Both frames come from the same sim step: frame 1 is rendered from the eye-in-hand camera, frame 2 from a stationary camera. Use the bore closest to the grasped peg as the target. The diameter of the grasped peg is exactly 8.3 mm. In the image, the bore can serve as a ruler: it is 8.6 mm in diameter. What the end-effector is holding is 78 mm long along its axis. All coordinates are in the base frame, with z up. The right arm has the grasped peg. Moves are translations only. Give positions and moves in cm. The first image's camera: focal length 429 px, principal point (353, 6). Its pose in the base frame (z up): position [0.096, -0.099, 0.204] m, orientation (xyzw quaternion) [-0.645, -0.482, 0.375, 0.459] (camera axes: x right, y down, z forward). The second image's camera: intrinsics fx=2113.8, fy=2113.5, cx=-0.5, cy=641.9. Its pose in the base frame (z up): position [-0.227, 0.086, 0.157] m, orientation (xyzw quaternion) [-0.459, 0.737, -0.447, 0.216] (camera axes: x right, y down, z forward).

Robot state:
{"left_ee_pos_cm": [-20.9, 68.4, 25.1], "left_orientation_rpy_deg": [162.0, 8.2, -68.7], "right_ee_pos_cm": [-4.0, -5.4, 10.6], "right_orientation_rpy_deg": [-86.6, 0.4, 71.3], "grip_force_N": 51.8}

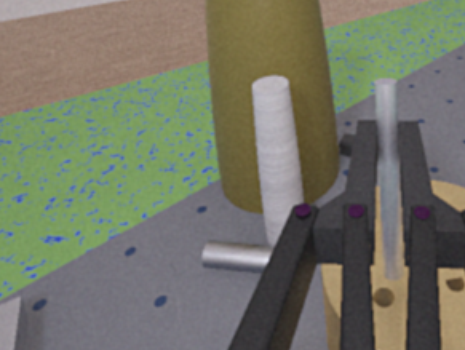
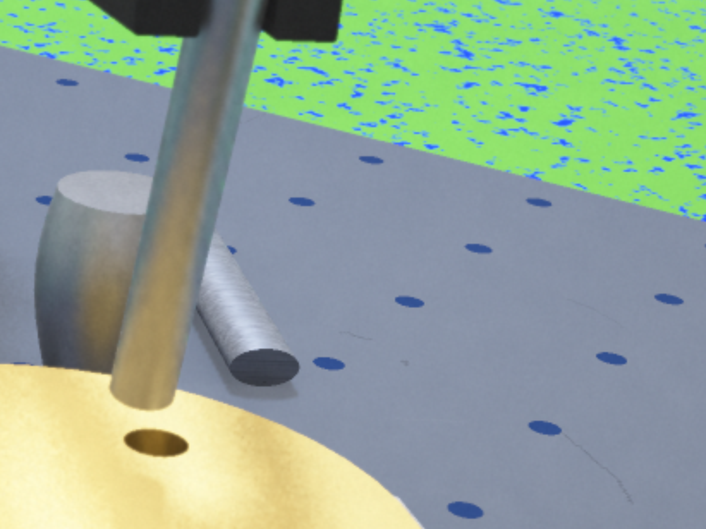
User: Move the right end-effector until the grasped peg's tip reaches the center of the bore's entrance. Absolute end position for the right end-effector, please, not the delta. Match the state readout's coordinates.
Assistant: [-3.8, -5.9, 9.7]

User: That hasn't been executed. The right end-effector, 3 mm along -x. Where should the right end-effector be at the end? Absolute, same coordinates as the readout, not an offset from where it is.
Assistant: [-4.3, -5.4, 10.6]
